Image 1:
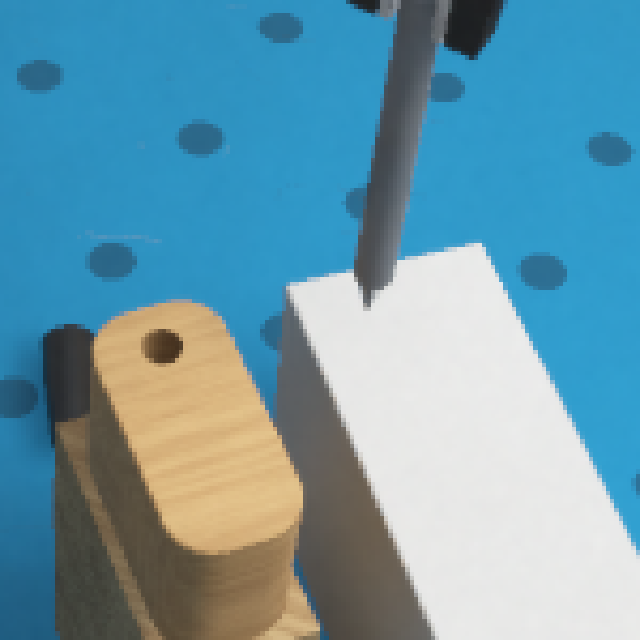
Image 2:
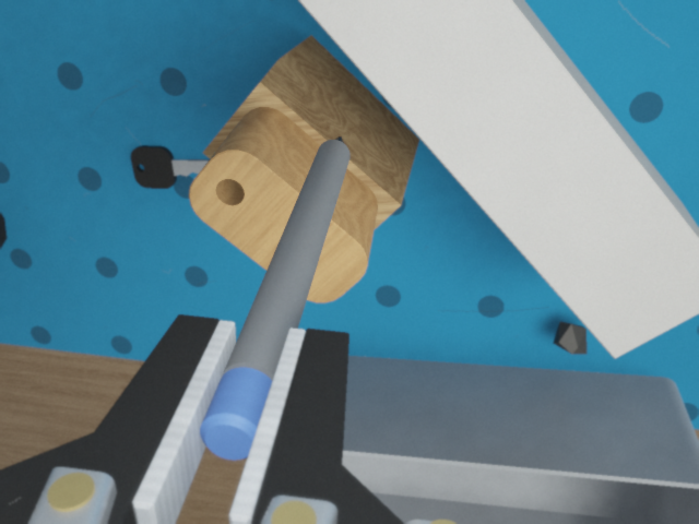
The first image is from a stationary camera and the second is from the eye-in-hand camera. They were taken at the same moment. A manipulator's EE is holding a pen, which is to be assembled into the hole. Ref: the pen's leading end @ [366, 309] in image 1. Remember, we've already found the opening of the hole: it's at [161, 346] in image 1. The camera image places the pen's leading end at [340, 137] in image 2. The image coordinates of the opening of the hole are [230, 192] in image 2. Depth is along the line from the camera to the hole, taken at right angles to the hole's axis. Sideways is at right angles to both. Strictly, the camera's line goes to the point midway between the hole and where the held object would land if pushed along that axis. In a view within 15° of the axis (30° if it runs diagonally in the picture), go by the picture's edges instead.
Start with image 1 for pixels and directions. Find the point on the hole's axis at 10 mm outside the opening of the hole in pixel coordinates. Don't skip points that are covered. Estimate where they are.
[164, 317]
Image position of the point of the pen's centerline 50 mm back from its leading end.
[395, 154]
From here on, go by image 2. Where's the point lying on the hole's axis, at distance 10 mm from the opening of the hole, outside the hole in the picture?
[220, 207]
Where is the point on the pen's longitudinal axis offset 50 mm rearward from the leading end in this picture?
[307, 226]
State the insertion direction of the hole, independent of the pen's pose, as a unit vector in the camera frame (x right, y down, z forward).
[0.12, -0.52, 0.85]
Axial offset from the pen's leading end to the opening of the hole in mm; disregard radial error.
9.6 mm
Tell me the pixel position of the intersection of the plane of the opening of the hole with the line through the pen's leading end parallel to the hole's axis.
[344, 125]
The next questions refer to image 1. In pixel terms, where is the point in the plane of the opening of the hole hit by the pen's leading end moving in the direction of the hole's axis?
[362, 336]
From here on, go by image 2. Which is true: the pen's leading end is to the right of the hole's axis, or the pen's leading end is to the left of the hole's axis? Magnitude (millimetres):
right, 20.2 mm
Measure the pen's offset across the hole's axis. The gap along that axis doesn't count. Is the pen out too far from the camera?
No
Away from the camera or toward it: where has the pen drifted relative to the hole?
Toward it
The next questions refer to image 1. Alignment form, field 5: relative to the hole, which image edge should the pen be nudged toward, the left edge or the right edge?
Left edge
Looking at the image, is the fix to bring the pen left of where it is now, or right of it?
The fix is to bring it left.
